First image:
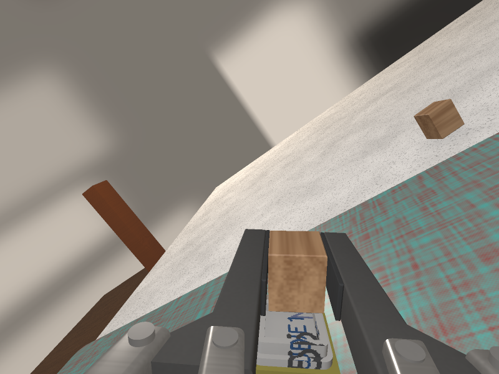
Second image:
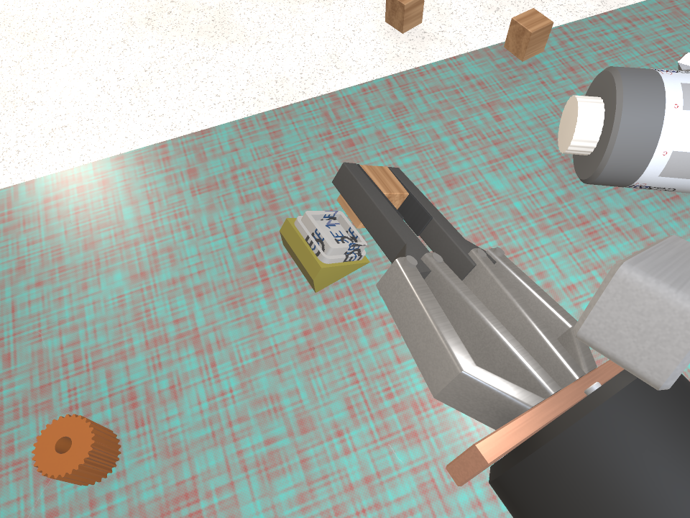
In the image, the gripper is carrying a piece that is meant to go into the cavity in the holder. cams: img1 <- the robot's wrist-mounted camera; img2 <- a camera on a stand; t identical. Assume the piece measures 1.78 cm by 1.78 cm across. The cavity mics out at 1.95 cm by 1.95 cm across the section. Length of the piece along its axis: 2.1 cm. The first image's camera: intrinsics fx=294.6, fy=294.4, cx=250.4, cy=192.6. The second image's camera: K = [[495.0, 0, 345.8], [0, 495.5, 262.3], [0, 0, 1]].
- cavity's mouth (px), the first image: [290, 319]
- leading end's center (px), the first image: [294, 295]
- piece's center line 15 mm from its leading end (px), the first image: [295, 257]
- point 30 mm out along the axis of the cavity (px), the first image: [294, 248]
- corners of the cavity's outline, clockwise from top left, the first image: [265, 303], [312, 305], [320, 340], [264, 336]
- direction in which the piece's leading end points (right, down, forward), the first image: [0.02, 0.95, 0.30]
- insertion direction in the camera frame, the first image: [-0.01, 0.97, 0.26]
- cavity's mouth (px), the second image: [336, 228]
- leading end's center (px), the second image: [360, 214]
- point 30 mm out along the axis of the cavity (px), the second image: [368, 179]
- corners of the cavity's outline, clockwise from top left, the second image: [311, 214], [340, 214], [362, 241], [332, 244]
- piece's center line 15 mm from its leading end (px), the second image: [377, 189]
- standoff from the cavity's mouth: 15.1 mm
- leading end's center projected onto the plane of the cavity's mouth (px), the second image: [344, 237]
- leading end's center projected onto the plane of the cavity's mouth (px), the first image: [292, 331]

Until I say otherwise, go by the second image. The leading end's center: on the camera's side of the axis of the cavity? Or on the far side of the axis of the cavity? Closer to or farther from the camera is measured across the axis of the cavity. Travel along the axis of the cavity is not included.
camera's side

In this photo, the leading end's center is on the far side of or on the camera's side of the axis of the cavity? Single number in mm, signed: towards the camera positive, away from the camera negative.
+3.4

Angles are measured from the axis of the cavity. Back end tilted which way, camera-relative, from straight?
Toward the camera.

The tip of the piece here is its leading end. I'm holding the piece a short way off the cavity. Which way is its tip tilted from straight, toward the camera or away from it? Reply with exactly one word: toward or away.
away

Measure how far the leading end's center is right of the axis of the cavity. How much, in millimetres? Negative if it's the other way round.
+5.5

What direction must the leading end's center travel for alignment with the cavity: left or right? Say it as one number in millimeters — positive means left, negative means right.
+5.5

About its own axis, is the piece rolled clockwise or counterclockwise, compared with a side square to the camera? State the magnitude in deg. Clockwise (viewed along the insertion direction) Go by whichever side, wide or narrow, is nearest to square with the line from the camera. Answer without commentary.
34° clockwise

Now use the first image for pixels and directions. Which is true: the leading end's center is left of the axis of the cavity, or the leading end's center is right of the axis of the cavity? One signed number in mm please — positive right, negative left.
+1.0

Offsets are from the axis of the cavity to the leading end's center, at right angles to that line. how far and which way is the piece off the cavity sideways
1.0 mm right
